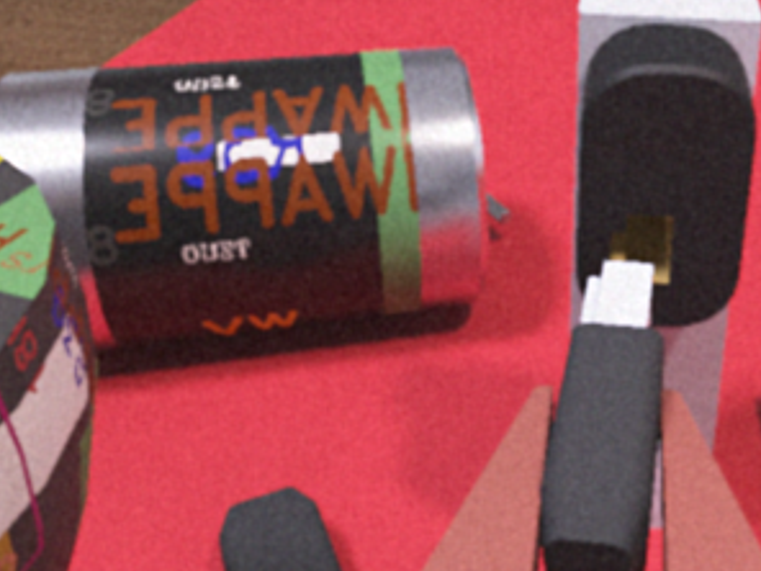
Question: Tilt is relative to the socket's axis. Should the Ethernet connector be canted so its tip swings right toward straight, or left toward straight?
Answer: Left
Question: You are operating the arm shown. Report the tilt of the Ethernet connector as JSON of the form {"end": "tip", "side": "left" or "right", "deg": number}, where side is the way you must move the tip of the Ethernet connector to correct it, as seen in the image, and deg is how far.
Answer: {"end": "tip", "side": "left", "deg": 5}
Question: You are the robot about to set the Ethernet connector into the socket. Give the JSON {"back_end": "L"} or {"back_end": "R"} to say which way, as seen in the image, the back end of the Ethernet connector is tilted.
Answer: {"back_end": "L"}
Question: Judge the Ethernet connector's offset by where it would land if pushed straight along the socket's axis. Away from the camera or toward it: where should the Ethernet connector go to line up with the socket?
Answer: Toward it
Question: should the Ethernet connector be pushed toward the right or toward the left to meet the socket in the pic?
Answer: toward the right
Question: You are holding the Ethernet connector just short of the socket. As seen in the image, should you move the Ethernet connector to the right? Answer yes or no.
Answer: Yes
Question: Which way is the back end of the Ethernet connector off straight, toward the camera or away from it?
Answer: Away from the camera, by 7°.
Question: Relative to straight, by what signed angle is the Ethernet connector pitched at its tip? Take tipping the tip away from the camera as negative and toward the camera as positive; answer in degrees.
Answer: +7°
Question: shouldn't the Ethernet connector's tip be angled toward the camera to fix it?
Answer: no
